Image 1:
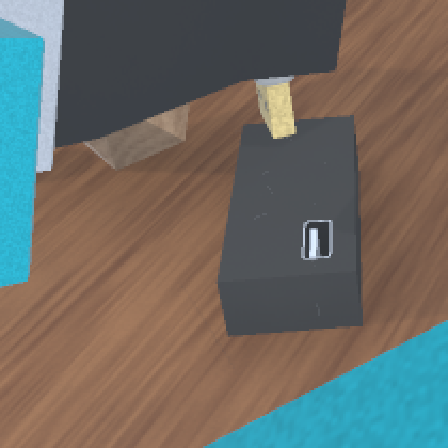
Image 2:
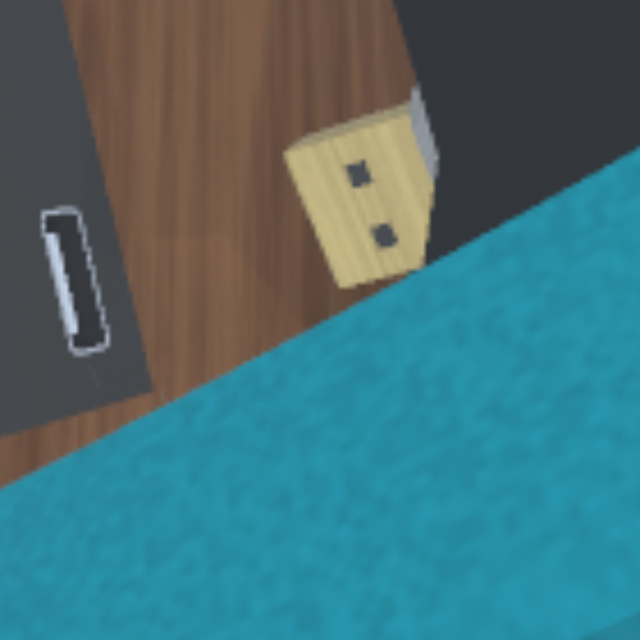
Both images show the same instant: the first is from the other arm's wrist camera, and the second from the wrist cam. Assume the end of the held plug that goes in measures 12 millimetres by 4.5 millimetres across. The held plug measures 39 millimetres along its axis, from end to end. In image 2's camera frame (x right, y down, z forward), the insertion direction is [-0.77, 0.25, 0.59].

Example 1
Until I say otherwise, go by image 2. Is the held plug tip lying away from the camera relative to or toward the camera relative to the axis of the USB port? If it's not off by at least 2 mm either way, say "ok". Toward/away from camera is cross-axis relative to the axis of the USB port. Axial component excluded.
toward
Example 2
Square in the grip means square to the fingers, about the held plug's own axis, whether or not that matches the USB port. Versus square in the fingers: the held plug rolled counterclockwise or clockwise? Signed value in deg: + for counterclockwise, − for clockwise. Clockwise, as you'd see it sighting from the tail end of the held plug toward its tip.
-27
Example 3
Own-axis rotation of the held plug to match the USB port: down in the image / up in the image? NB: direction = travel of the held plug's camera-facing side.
up
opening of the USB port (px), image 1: (317, 239)
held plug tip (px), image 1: (277, 123)
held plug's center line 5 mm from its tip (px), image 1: (274, 101)
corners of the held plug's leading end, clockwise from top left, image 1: (260, 112), (281, 108), (296, 134), (273, 139)
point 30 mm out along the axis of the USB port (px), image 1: (300, 117)
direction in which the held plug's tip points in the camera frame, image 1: [0.08, 0.86, 0.51]
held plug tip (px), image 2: (320, 212)
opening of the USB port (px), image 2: (75, 280)
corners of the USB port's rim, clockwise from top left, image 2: (42, 215), (76, 211), (107, 343), (74, 351)
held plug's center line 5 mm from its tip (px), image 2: (373, 197)
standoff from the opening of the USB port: 29.1 mm
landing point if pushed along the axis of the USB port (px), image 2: (44, 285)
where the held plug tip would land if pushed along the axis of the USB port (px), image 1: (295, 240)
